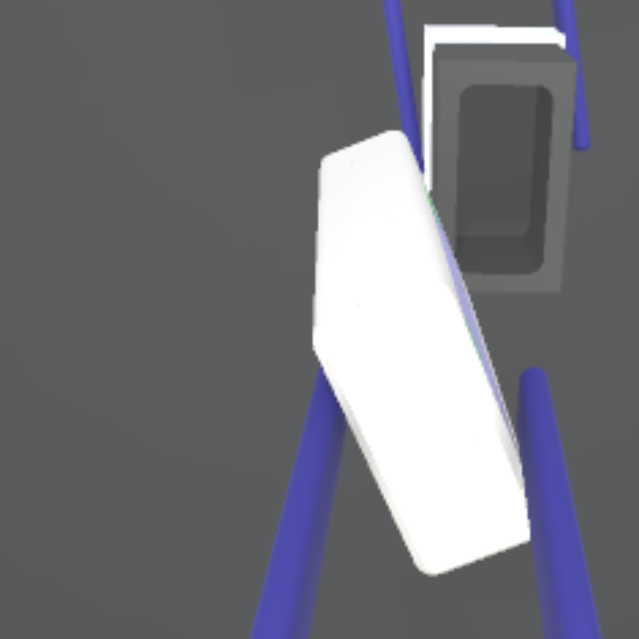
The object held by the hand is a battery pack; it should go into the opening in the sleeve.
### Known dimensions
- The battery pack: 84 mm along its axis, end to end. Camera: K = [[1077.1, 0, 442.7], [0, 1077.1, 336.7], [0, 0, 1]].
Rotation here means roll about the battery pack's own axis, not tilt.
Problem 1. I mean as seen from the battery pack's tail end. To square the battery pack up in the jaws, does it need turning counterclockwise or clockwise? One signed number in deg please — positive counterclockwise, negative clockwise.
-22.0

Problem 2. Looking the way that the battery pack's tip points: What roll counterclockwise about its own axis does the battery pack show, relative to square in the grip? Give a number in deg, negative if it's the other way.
22.0

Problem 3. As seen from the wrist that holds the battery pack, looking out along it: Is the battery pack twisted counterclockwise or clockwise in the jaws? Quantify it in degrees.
Counterclockwise, 22.0°

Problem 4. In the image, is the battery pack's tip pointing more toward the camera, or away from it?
Away
